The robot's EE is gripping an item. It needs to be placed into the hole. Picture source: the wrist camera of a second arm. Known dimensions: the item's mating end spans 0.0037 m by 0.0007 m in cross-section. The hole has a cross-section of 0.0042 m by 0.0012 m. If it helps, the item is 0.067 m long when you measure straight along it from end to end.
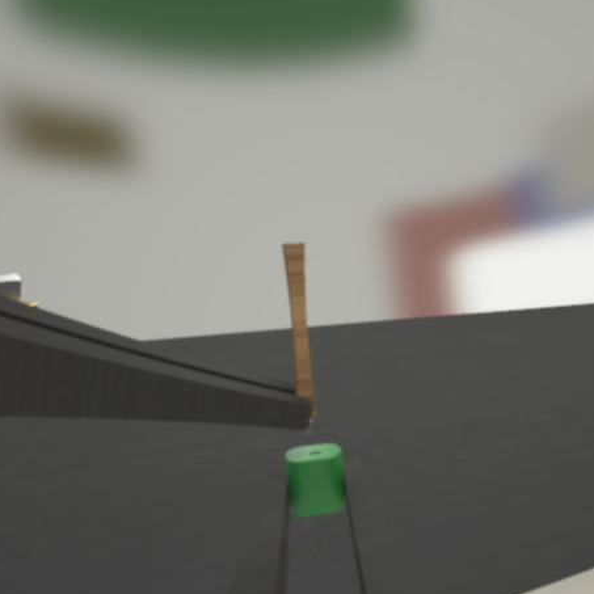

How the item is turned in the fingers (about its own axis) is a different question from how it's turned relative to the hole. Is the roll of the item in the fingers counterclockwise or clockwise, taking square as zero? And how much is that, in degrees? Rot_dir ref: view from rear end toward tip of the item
Unclear from this view: probably between 7.0 degrees clockwise and 50.0 degrees counterclockwise. I'd look again from closer, or from another side.
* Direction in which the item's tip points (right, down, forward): [0.05, 0.97, 0.23]
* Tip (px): x=307, y=434

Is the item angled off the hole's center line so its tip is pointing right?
No

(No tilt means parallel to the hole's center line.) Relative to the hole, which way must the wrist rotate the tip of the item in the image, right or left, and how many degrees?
Right, 1.6 degrees

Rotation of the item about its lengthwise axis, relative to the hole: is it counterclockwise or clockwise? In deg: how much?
Can't tell exactly from this view: probably between 3.0 degrees counterclockwise and 61.0 degrees counterclockwise. I'd look again from closer, or from another side.

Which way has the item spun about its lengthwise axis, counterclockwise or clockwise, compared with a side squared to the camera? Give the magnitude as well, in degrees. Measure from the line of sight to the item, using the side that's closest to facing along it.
Unclear from this view: somewhere between 25.0 degrees clockwise and 33.0 degrees counterclockwise. I'd look again from closer, or from another side.
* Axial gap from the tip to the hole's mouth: 4.7 mm
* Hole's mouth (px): x=315, y=452
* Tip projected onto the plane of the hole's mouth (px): x=309, y=446

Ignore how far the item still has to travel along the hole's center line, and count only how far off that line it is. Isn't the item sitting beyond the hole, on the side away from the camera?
Yes

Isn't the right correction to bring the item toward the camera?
Yes
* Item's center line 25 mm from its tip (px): x=302, y=368
